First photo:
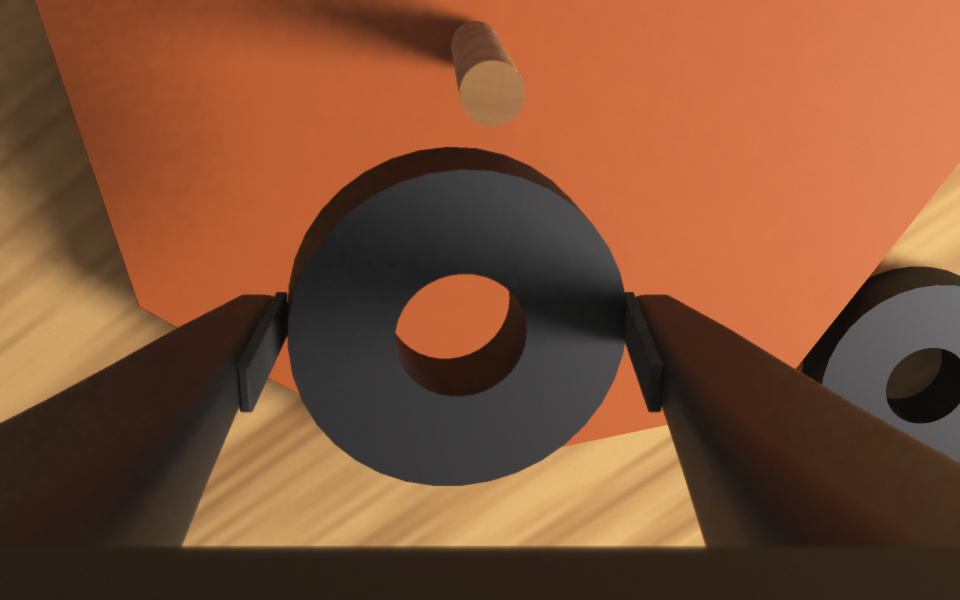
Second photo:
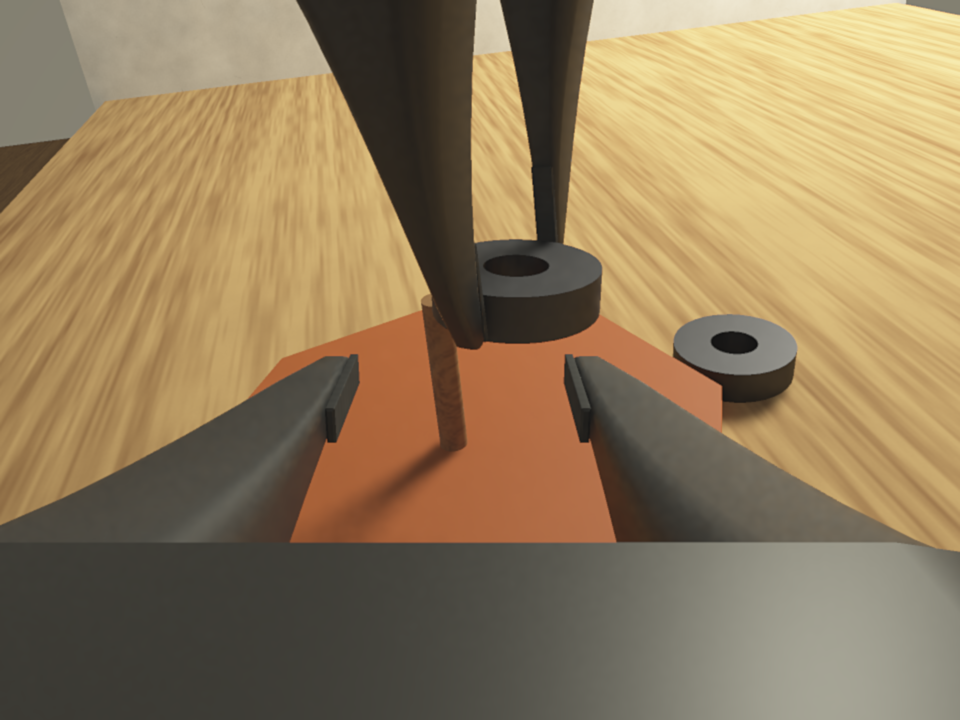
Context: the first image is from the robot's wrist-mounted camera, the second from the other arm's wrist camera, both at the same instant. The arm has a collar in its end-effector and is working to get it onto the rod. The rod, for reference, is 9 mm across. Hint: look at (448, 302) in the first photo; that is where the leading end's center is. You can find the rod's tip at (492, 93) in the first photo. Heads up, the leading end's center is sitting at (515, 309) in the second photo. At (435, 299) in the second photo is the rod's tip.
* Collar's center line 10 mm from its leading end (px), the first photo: (458, 329)
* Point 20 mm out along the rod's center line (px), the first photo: (501, 121)
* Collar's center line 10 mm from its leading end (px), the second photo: (516, 274)
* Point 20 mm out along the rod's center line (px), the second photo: (427, 235)
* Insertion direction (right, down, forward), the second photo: [0.08, 0.85, 0.52]
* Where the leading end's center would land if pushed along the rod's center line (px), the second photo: (516, 323)
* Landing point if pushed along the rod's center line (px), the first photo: (448, 291)
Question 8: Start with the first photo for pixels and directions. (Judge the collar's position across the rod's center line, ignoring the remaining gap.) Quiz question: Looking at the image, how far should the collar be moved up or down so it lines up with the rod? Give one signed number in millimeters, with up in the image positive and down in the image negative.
+28.6 mm
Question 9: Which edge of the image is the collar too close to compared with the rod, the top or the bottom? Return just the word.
bottom
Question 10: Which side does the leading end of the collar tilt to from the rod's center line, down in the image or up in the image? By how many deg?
1° up
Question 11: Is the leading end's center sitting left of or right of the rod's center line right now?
Left
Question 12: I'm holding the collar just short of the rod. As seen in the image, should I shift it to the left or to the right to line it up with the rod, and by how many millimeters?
To the right, 6.3 mm
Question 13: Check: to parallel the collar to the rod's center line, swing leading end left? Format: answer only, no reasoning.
No
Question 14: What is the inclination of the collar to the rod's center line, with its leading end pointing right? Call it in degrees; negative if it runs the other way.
-7
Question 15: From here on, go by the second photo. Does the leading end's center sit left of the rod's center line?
No
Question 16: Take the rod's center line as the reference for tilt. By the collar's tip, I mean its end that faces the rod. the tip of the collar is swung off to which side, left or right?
left
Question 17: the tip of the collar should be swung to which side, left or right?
right
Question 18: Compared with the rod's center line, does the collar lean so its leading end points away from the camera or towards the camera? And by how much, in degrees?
5° towards
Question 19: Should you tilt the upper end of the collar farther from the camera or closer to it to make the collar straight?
closer
